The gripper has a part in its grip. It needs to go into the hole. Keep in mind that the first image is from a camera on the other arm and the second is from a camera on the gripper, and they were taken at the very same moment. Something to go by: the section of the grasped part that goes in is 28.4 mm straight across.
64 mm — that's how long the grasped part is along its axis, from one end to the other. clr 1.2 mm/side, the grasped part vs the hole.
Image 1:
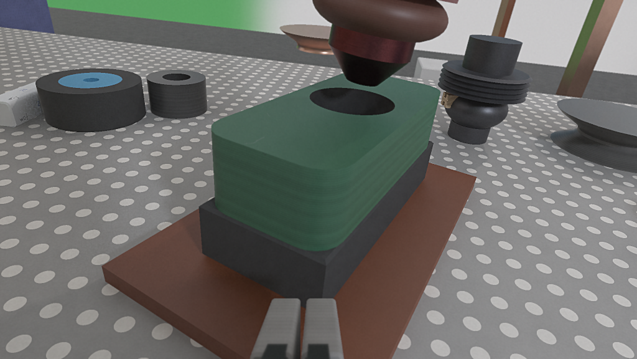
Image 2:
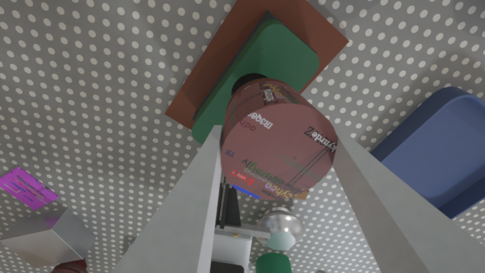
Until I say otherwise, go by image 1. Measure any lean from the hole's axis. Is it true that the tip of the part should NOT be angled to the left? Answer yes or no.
yes
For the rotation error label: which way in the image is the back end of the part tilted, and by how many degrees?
Right, 5.7°
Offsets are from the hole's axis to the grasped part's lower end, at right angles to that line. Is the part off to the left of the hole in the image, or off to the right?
It's off to the right.
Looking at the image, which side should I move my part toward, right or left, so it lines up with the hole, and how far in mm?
Left, 2.5 mm
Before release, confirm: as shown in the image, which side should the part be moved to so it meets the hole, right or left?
Left
